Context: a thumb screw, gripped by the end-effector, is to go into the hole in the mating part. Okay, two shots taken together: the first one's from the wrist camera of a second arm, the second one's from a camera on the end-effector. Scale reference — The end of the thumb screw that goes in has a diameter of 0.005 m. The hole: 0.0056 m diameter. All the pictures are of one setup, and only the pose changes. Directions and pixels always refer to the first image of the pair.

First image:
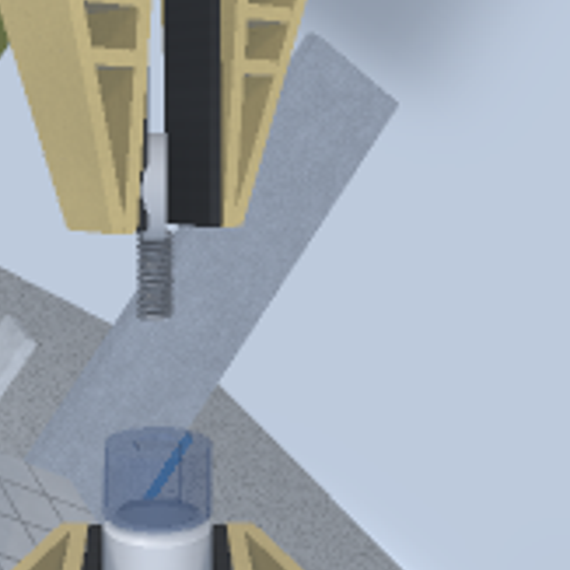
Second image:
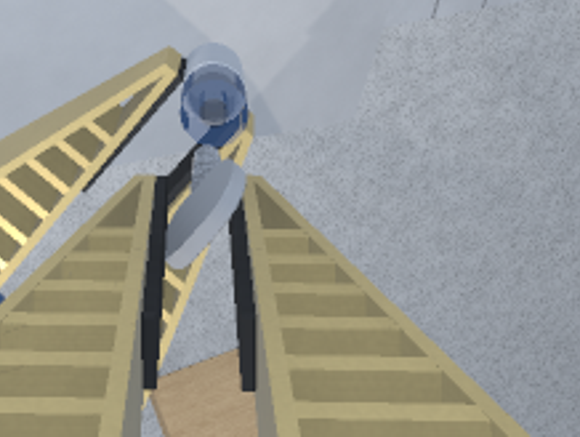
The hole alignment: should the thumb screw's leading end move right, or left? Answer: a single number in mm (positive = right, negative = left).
0.4
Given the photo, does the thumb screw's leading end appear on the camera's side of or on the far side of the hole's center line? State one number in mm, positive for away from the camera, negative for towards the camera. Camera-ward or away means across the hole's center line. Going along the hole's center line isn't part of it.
-1.9
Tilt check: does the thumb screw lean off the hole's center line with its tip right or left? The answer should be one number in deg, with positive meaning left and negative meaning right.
0

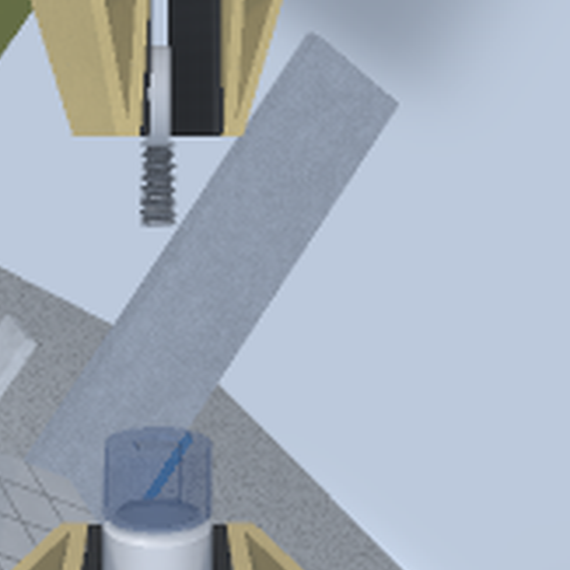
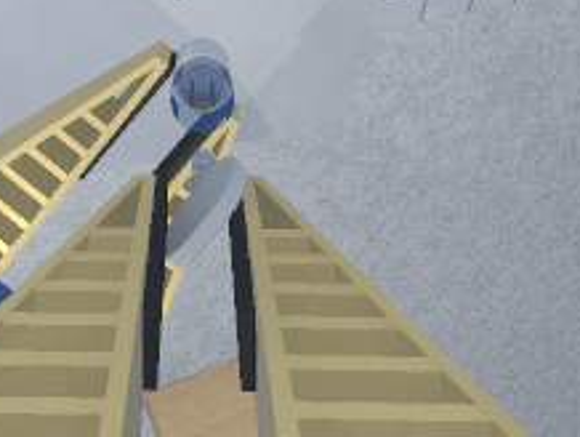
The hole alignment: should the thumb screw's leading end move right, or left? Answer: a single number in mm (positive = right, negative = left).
0.0
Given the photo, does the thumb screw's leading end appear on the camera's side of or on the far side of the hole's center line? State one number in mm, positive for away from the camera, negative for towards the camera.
0.0
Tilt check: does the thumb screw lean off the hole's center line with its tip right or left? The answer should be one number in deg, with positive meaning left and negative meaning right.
0

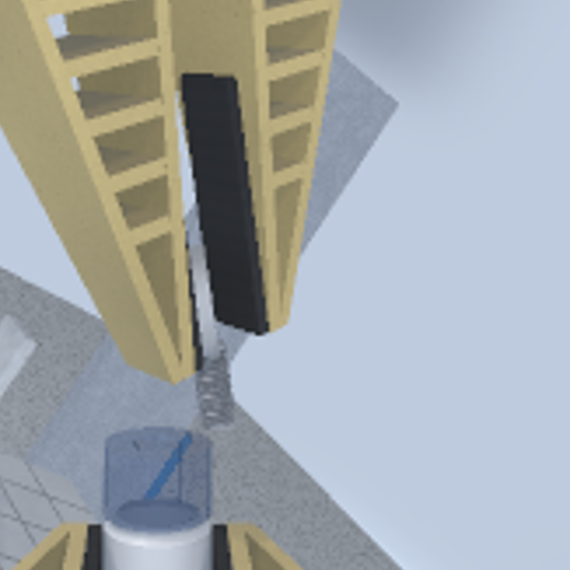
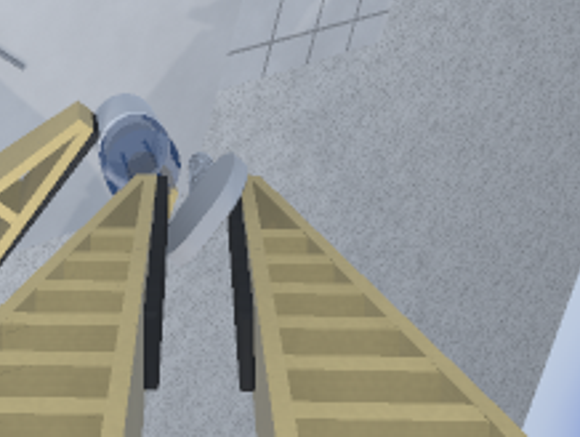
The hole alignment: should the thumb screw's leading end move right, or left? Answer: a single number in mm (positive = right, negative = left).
-8.1
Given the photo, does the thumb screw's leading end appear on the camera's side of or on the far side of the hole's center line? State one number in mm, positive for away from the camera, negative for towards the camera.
6.7
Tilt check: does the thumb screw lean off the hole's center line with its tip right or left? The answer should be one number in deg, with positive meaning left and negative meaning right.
-8
